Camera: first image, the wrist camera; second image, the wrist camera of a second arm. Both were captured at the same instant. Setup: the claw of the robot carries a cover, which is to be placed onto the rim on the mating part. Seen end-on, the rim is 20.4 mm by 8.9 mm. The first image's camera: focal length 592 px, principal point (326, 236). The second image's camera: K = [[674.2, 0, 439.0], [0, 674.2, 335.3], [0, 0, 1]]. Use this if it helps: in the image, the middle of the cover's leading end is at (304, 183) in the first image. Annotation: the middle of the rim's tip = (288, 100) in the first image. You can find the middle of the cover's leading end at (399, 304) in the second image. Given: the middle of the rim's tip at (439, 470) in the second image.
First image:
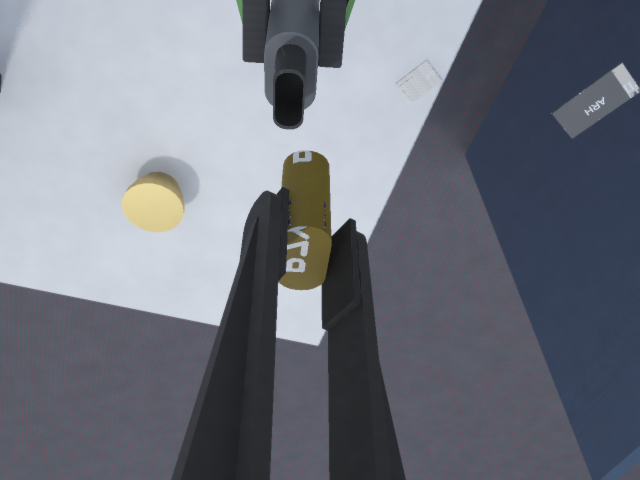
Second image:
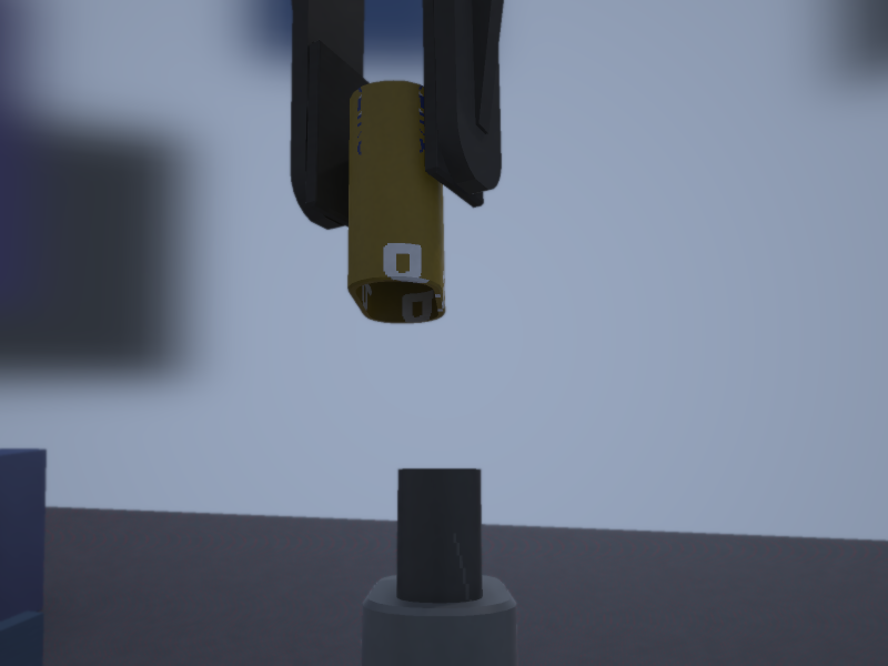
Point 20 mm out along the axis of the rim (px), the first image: (285, 145)
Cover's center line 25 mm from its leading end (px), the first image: (303, 253)
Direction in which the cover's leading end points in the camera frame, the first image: [-0.01, -0.74, 0.68]
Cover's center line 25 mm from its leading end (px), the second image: (398, 140)
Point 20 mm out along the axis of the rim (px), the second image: (439, 304)
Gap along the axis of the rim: 22.9 mm
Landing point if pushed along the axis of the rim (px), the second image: (397, 472)
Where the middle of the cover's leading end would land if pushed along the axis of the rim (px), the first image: (306, 131)

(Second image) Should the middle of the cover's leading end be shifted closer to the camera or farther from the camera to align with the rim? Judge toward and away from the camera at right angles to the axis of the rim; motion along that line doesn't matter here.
Closer

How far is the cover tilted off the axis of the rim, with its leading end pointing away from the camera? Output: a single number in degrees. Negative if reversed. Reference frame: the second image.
0

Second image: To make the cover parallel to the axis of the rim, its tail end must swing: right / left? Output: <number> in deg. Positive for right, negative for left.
1

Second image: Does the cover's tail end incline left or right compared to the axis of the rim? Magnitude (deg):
Left, 1 deg

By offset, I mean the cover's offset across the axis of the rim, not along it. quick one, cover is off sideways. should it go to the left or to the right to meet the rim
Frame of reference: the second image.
to the right

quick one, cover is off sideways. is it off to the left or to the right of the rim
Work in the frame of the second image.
to the left

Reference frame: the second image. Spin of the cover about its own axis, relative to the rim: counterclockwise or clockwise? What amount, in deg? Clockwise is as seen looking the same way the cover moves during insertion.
Clockwise, 3 deg

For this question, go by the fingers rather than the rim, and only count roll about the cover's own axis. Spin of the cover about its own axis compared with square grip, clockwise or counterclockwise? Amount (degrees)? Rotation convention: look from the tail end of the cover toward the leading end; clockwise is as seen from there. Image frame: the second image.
Counterclockwise, 27 deg
